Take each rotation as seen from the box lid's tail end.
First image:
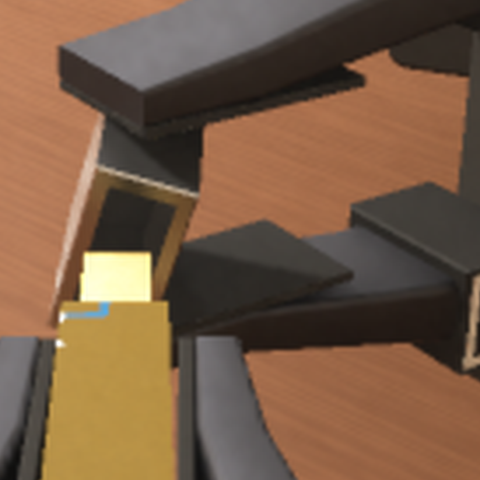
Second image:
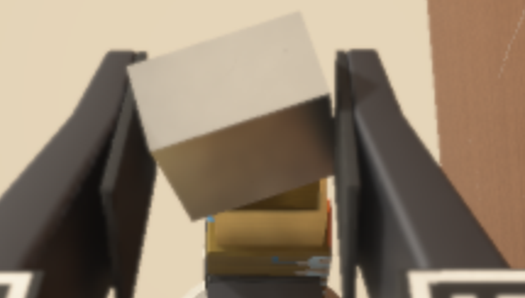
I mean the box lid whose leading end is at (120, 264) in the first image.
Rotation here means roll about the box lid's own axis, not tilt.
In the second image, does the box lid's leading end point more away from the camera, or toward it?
away
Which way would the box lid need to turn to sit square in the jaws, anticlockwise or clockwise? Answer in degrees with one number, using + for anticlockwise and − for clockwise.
-17.1
